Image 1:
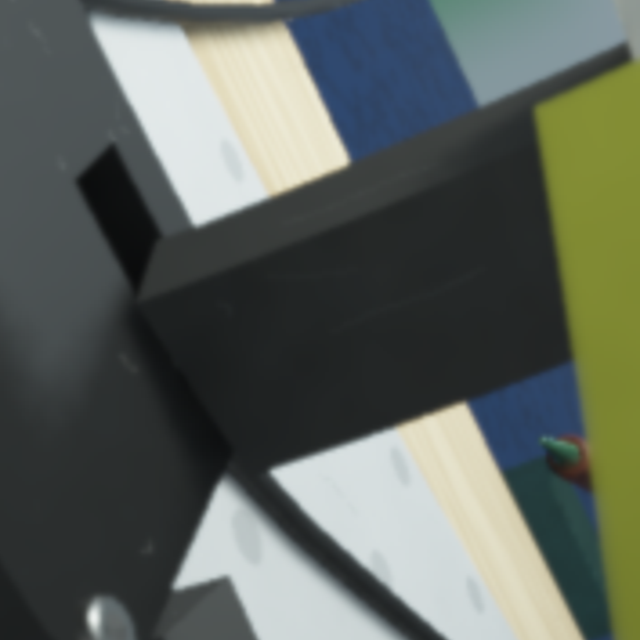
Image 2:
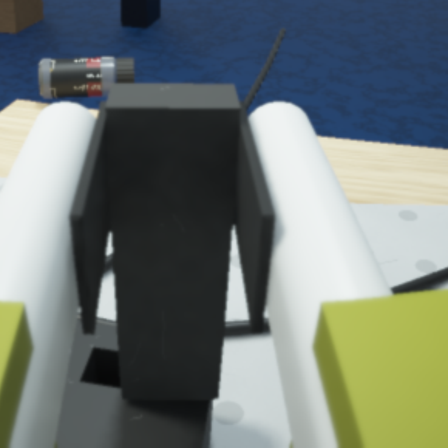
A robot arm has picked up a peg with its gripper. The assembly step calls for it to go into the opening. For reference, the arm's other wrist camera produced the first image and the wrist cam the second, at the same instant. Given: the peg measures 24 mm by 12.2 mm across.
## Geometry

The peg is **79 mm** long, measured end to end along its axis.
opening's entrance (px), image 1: (149, 264)
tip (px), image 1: (204, 359)
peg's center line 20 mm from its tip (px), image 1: (380, 294)
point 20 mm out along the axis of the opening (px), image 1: (319, 196)
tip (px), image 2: (170, 382)
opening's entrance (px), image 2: (132, 371)
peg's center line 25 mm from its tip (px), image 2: (170, 313)
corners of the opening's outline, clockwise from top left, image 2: (93, 346), (183, 359), (175, 396), (79, 381)
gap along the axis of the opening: 1.8 mm
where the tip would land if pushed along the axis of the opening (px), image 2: (170, 386)
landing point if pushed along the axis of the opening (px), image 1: (189, 364)
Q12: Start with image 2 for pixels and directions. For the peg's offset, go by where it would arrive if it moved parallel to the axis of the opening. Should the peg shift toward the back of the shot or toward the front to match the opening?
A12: Toward the back
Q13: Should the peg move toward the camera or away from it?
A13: away
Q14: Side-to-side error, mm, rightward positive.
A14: 9.8 mm
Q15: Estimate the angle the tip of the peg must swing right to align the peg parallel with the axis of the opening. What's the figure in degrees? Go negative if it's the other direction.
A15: 1
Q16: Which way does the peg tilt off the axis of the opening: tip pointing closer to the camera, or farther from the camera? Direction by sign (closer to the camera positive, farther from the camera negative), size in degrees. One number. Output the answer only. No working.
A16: 1
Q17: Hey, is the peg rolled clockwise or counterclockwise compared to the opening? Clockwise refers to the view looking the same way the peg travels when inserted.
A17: counterclockwise
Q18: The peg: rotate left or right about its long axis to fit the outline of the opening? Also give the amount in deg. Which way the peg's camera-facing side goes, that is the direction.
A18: 10° left
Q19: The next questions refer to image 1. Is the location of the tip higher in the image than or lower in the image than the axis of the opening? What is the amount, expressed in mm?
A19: 11.4 mm lower
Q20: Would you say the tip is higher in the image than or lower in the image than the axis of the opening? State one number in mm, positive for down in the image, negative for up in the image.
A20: 11.4
